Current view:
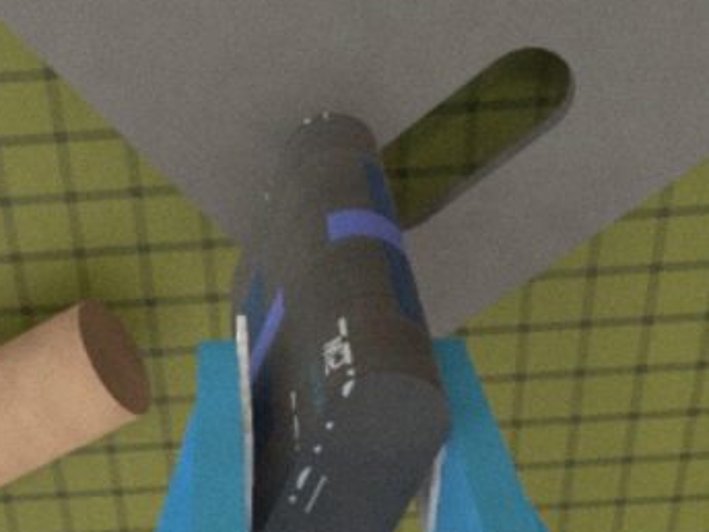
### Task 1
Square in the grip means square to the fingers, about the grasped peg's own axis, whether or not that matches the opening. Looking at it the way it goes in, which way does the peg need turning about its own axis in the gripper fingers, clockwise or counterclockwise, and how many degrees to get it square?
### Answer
19.1° counterclockwise

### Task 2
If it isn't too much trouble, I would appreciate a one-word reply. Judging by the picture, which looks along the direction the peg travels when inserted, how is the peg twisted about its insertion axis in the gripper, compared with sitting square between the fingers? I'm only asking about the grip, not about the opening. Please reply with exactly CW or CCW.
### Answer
CW

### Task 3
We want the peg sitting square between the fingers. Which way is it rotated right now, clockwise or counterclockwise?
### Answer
Right now it's rotated clockwise, by 19.1°.

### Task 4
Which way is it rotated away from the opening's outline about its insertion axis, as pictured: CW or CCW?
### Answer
CCW

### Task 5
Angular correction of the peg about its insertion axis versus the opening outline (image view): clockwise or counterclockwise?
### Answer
clockwise

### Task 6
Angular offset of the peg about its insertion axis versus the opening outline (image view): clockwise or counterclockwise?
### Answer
counterclockwise

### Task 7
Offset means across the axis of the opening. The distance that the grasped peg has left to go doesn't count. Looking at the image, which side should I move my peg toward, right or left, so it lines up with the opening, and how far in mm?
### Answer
Right, 20.6 mm

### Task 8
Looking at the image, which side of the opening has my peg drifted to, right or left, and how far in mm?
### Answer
Left, 20.6 mm

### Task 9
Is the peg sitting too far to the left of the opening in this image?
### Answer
Yes

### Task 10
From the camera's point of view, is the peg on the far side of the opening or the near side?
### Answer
The far side

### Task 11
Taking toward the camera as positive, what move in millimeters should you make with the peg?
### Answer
1.7 mm

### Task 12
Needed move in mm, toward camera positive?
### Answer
1.7 mm
